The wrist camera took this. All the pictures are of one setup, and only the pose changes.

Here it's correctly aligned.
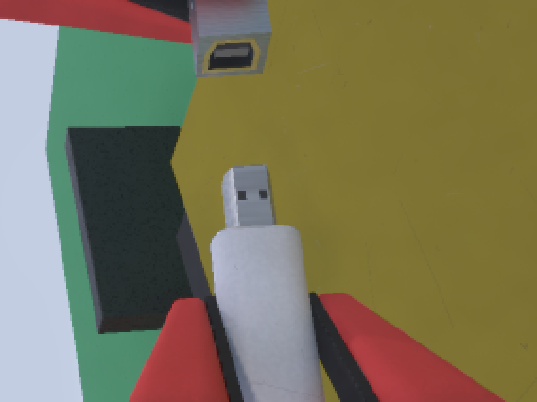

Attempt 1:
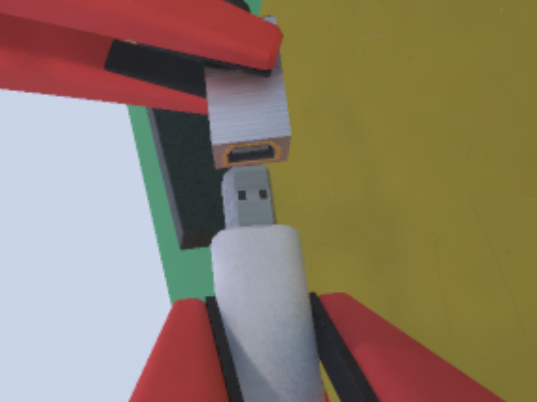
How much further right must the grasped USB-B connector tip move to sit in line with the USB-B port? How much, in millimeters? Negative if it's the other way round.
1.2

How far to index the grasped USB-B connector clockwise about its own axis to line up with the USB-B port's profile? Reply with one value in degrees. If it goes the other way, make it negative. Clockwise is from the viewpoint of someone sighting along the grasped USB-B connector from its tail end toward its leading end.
-8

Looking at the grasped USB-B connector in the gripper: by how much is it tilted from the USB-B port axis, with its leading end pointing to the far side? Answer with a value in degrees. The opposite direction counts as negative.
8
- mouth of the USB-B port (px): (251, 153)

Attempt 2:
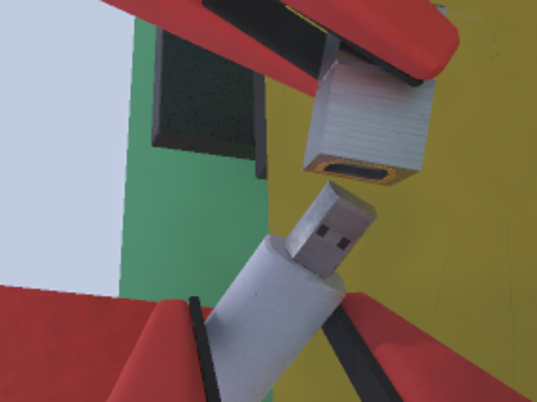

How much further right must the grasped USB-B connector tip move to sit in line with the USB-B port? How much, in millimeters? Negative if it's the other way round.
-0.3

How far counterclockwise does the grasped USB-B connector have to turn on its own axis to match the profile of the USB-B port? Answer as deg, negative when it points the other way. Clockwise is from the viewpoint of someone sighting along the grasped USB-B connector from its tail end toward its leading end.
0

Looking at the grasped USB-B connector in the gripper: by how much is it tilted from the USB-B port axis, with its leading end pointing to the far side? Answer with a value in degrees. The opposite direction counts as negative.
-21
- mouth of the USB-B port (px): (357, 170)

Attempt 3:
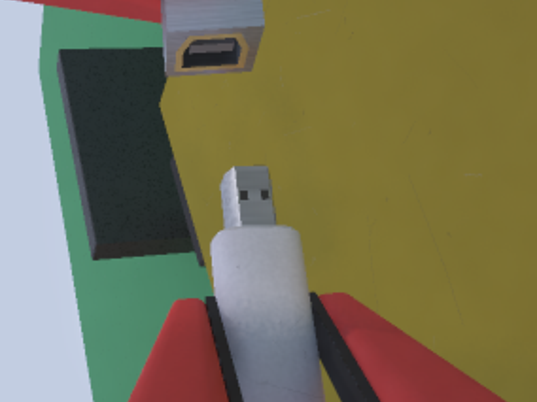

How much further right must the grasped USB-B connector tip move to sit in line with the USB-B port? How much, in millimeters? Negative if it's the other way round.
-3.6

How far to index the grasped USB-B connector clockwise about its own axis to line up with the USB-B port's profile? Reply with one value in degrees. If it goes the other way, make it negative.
-5

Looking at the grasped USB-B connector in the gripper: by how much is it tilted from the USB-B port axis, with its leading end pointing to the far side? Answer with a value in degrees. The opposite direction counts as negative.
7
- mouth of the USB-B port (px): (211, 52)

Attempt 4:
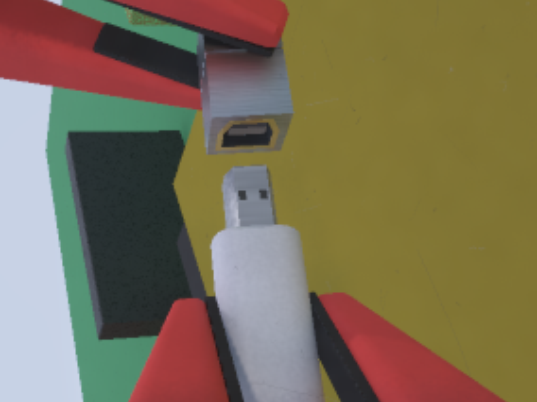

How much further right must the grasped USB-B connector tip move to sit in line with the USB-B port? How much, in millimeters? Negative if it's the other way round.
1.0

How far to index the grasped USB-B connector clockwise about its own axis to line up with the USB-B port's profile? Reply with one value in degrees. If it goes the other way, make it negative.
0

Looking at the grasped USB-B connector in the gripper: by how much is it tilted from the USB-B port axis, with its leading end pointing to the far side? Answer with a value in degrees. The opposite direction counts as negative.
0
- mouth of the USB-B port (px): (247, 135)

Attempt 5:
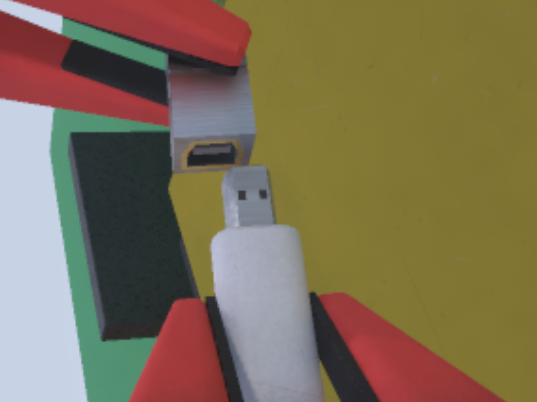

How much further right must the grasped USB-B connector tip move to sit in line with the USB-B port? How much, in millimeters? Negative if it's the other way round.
-5.4

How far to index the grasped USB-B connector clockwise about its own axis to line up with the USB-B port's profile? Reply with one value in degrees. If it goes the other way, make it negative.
0

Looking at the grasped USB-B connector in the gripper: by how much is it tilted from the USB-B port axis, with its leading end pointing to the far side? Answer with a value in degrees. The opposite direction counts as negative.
0
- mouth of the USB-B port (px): (212, 154)

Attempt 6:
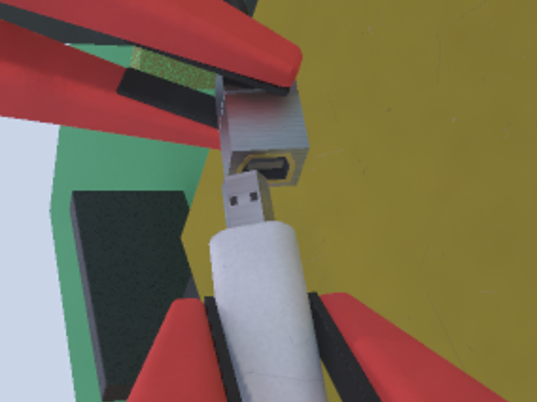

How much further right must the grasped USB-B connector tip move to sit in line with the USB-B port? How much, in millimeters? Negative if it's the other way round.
4.2

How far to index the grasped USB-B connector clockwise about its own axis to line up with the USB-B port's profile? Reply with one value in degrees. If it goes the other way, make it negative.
17

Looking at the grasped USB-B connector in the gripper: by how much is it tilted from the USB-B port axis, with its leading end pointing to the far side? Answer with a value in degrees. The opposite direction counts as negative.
4
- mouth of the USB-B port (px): (265, 169)

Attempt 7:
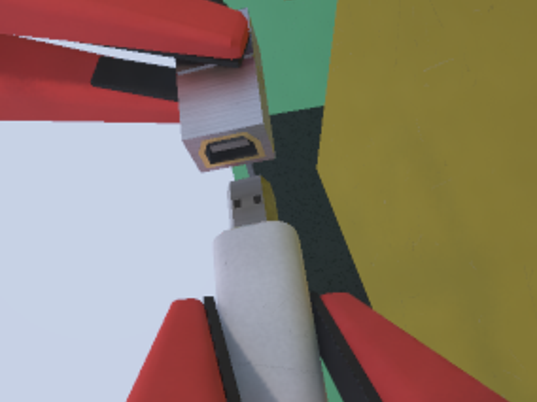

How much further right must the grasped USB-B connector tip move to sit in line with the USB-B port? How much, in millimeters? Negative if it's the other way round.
-2.5

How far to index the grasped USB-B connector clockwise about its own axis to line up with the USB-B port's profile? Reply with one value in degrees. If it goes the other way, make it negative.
1

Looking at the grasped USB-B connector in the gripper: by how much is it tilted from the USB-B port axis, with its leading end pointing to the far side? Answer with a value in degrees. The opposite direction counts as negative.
15
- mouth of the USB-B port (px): (229, 149)
